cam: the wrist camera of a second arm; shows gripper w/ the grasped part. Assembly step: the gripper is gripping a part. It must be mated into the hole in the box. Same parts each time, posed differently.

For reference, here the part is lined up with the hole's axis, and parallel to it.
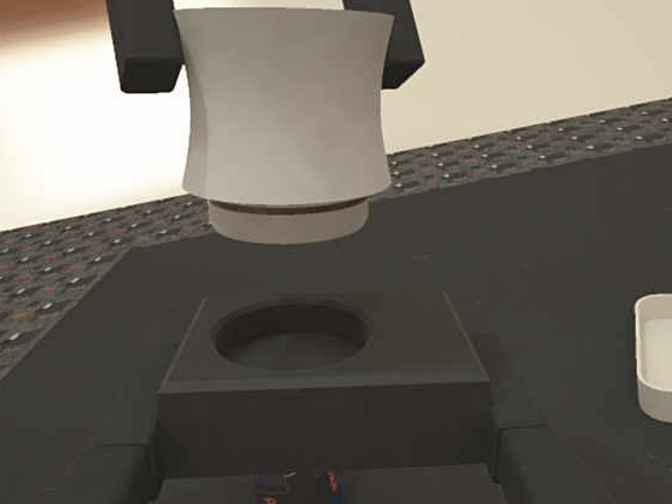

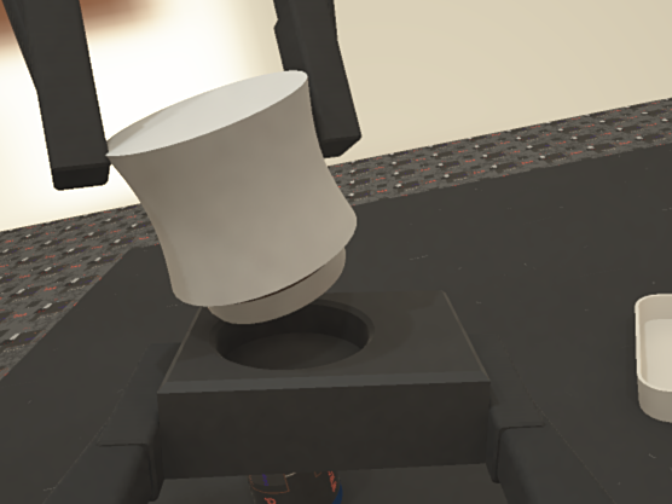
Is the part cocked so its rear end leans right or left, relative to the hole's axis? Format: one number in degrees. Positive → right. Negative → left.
-18.7
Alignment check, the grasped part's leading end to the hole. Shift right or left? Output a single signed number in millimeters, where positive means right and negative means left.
2
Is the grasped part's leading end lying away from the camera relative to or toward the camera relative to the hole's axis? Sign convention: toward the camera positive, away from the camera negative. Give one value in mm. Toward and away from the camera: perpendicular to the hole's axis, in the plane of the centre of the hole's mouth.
-6
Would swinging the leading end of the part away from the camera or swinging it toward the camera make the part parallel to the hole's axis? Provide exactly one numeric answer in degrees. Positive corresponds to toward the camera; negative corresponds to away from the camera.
8.2
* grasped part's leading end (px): (279, 280)
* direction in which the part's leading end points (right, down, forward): [0.28, 0.86, 0.42]

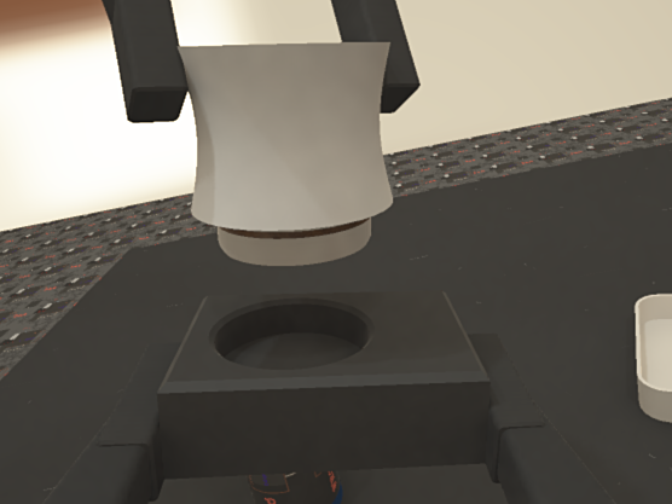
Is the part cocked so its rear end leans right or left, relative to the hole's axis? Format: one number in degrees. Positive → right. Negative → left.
-2.0
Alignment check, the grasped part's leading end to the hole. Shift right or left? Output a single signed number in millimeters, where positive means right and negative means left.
-1
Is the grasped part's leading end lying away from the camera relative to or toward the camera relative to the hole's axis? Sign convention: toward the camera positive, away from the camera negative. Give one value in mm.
-3
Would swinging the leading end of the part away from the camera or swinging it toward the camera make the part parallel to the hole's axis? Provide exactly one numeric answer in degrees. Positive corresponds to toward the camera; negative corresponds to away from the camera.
0.5
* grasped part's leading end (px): (296, 241)
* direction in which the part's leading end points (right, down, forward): [0.02, 0.96, 0.26]

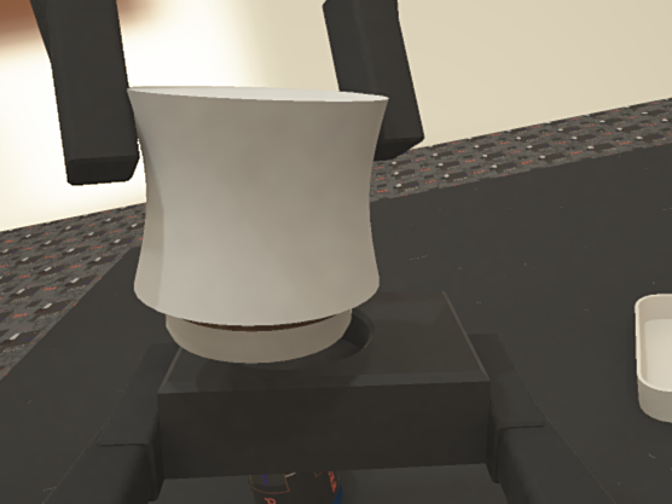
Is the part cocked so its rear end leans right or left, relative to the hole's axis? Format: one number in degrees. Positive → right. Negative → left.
2.2
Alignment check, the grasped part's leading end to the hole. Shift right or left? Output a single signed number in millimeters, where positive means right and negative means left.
6
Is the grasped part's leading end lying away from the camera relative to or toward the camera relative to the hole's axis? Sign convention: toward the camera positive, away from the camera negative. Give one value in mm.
18
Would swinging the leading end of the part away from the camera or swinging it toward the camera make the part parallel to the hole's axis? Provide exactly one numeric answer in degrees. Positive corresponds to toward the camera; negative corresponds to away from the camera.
-0.8
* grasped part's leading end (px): (261, 322)
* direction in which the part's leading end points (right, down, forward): [-0.05, 0.97, 0.23]
